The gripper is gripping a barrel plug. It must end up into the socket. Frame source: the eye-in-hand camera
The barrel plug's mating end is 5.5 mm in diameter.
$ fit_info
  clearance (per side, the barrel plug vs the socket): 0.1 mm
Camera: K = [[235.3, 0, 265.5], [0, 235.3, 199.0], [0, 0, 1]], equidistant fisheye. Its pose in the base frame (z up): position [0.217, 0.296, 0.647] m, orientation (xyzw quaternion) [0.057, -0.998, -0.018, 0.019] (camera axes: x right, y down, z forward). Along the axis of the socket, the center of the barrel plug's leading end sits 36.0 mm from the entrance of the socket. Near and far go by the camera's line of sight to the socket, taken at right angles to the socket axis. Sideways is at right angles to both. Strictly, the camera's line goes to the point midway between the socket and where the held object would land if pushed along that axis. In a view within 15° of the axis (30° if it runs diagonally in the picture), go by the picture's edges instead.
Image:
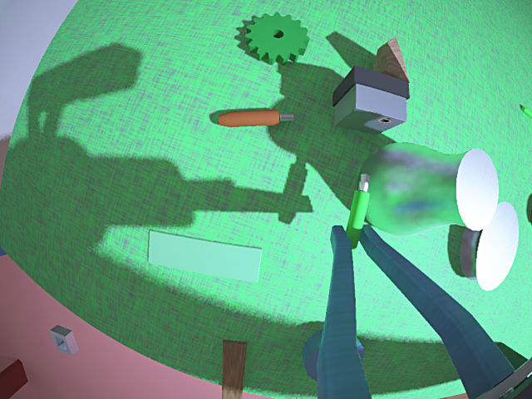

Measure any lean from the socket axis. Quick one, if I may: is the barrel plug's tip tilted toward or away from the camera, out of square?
Away
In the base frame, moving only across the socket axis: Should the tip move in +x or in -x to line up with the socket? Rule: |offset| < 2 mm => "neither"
-x
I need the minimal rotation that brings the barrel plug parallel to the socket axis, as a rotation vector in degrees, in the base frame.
[-2, 0, 7]
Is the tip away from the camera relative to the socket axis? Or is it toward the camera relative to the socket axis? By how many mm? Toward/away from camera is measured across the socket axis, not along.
5.5 mm toward
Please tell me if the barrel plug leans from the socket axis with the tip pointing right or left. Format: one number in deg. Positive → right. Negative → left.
5
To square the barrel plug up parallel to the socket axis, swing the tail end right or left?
Right
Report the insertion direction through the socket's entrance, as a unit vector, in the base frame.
[0.00, -1.00, 0.00]
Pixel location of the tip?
(365, 174)
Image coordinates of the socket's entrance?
(384, 120)
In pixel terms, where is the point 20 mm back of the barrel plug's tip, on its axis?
(359, 207)
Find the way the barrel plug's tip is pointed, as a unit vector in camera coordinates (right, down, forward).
[0.24, -0.97, 0.00]
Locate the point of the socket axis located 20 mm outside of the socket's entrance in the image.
(383, 151)
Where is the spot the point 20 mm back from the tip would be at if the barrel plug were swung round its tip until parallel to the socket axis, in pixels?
(362, 208)
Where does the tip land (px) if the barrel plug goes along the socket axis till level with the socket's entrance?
(368, 116)
